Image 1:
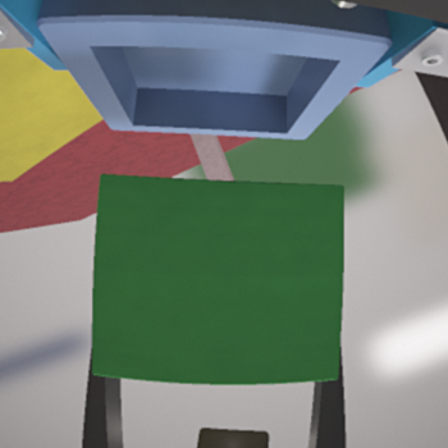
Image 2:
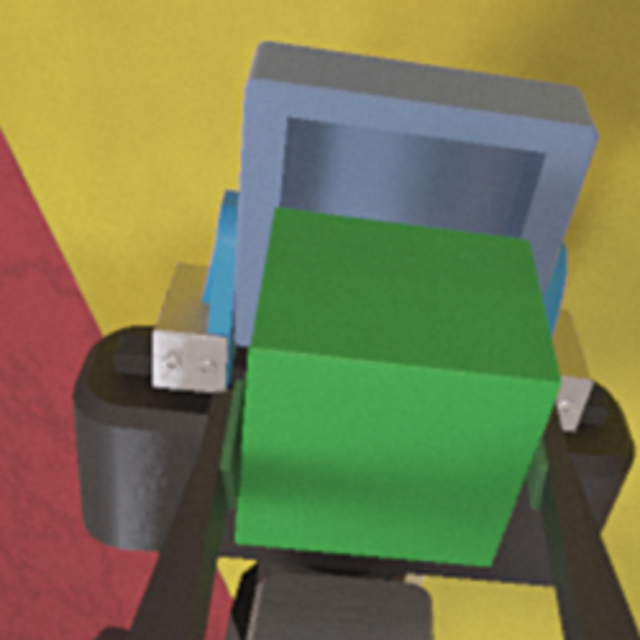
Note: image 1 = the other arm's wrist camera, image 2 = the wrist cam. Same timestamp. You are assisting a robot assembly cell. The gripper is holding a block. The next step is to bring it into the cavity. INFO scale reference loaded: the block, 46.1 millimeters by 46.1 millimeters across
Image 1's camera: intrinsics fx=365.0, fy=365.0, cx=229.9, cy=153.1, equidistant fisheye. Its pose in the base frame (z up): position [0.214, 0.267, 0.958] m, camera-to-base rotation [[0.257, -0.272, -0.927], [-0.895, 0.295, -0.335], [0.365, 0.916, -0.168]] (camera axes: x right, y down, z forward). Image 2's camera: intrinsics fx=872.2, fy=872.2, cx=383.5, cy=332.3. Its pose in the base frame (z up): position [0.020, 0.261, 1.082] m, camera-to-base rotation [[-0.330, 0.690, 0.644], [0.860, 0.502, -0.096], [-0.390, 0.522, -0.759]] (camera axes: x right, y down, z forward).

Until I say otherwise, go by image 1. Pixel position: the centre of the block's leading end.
[218, 195]
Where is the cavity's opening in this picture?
[212, 99]
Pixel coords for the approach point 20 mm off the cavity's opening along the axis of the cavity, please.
[208, 173]
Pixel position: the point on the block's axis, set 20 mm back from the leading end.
[215, 277]
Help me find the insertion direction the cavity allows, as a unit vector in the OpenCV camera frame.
[0.03, -0.97, 0.25]
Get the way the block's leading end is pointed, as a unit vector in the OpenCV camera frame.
[0.03, -0.97, 0.24]
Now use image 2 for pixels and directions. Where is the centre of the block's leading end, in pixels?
[384, 321]
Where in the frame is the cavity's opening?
[397, 242]
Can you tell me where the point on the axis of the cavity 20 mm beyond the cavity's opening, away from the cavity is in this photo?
[398, 300]
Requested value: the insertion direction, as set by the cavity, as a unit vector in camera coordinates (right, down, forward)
[0.00, -0.65, 0.76]
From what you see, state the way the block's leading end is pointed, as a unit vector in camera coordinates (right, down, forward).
[0.00, -0.64, 0.77]
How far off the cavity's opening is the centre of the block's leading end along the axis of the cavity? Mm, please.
25.6 mm
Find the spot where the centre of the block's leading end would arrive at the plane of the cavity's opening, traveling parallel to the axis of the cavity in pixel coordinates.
[384, 246]
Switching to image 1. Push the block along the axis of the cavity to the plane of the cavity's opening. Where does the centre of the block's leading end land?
[222, 98]
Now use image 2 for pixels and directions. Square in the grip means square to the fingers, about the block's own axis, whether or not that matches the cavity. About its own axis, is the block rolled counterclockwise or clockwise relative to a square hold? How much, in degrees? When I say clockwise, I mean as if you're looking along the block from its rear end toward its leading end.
9° clockwise
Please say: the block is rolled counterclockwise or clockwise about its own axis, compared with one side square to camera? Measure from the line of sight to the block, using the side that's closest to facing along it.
clockwise
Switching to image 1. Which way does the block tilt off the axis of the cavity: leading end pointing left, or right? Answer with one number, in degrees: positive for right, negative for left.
0
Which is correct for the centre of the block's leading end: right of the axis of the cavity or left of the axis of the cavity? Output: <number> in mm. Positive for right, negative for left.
2.8
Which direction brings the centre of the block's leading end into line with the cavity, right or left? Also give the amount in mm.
2.8 mm left
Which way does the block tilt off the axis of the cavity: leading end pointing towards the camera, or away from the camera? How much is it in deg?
0°
